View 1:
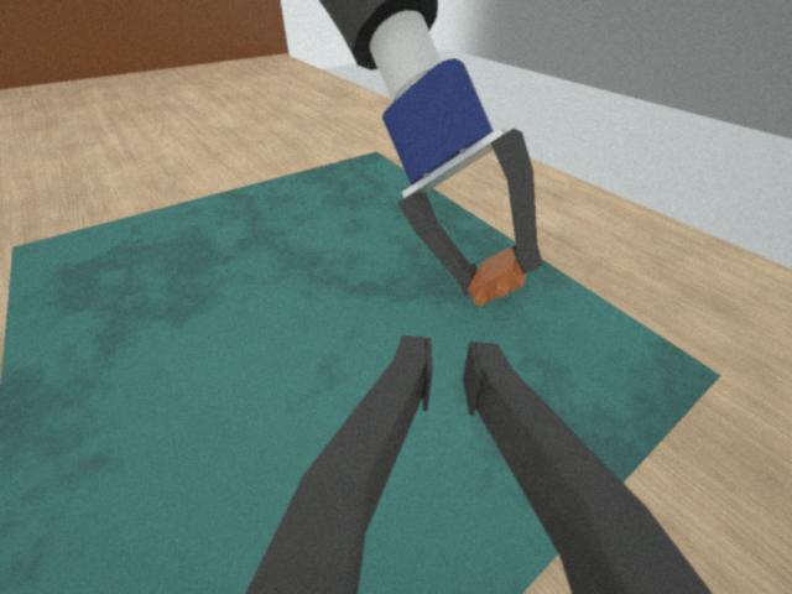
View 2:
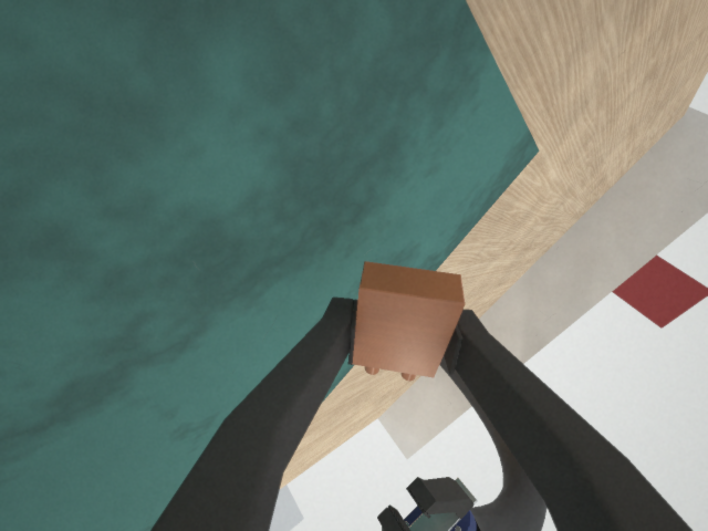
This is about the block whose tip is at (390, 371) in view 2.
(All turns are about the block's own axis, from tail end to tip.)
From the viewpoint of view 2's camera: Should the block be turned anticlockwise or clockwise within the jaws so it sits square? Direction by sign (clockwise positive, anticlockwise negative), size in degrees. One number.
-4
